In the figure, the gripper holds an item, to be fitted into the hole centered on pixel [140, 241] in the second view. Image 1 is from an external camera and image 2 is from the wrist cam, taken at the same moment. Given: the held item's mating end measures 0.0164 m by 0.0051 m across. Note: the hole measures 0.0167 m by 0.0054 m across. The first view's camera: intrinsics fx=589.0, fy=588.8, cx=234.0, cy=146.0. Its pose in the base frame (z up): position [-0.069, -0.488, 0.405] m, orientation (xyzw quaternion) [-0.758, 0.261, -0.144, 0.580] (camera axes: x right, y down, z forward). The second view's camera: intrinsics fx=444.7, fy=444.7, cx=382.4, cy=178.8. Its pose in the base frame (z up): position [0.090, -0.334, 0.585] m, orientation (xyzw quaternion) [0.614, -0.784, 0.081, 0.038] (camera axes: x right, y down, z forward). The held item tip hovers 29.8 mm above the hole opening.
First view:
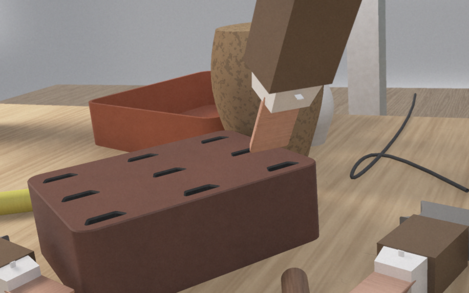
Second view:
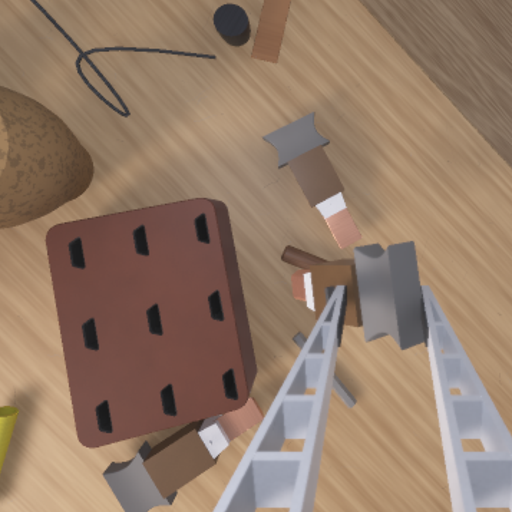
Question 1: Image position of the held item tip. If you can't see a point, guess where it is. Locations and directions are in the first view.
[266, 145]
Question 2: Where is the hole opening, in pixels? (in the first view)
[244, 151]
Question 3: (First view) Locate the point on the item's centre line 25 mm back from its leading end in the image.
[281, 92]
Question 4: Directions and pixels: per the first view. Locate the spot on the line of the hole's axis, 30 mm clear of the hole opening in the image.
[239, 96]
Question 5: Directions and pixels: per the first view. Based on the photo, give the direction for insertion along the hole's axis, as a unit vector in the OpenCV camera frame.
[0.09, 0.95, 0.29]
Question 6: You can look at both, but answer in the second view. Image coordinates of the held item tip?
[296, 285]
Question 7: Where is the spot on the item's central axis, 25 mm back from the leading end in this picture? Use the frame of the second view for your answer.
[320, 287]
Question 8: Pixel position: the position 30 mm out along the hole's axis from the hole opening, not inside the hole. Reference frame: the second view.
[118, 244]
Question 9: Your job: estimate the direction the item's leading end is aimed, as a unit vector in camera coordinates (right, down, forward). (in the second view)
[-0.62, 0.15, 0.77]
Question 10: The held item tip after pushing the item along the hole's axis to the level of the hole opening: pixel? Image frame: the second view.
[297, 277]
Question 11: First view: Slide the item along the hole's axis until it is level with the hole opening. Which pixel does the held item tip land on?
[271, 218]
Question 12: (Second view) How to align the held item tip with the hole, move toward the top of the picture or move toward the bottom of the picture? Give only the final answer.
up
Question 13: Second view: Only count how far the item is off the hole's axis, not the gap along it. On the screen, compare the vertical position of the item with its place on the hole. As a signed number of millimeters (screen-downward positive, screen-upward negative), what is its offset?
+22.6 mm
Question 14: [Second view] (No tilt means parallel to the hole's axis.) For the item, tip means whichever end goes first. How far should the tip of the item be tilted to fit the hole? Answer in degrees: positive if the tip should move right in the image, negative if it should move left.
+29.2°
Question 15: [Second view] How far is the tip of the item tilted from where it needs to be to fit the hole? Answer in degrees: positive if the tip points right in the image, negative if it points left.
-29.2°
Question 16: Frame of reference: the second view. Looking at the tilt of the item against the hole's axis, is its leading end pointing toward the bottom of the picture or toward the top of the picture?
down
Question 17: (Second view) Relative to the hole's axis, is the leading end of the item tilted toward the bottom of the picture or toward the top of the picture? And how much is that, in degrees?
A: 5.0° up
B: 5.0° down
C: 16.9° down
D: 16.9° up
B
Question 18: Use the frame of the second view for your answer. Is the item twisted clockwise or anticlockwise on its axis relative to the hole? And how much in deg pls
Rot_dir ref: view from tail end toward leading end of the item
4.5° clockwise
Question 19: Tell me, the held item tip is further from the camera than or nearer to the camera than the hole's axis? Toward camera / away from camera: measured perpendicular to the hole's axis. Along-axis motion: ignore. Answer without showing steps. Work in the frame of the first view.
nearer
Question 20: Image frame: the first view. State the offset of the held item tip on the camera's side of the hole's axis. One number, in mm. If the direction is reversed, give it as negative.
90.6
